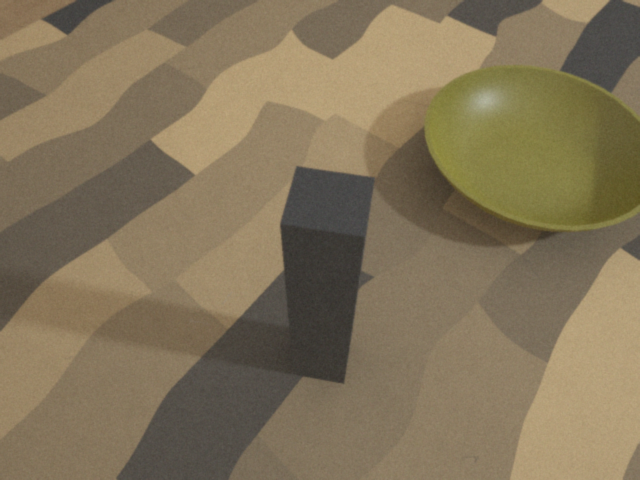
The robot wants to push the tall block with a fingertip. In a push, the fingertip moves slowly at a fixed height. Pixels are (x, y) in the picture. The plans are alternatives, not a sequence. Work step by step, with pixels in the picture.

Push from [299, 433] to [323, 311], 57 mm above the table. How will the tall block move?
Center of mass: [325, 297]
The push is 57 mm up, and the edge of the base is 12 mm past the center of mass.
Tipping takes table friction over about 0.2, and most tables have more.
Answer: It starts to tip over.

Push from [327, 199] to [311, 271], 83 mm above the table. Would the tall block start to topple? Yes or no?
Center of mass: [325, 297]
The push is 83 mm up, and the edge of the base is 12 mm past the center of mass.
Tipping takes table friction over about 0.1, and most tables have more.
Answer: Yes
